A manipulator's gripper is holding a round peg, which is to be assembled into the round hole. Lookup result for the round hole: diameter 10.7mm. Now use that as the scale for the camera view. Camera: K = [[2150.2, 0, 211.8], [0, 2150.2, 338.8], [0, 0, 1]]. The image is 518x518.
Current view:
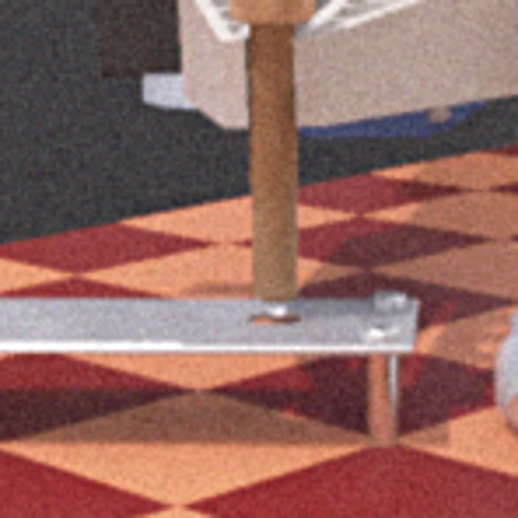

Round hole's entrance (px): (275, 317)
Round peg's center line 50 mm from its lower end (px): (272, 27)
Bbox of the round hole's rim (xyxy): [246, 310, 304, 323]
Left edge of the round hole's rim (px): (246, 317)
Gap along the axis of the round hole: 3.6 mm
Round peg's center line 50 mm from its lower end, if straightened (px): (270, 23)
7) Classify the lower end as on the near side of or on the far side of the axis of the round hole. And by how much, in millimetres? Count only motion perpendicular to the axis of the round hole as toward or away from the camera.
Unclear from this view: probably between 10.0 mm to the near side and 2.0 mm to the far side. I'd look again from closer, or from another side.
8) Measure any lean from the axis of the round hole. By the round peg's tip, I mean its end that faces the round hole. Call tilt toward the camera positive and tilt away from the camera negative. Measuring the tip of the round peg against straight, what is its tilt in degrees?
-6°
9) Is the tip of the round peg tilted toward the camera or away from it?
away
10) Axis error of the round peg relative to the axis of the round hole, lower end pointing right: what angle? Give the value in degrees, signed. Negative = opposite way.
0
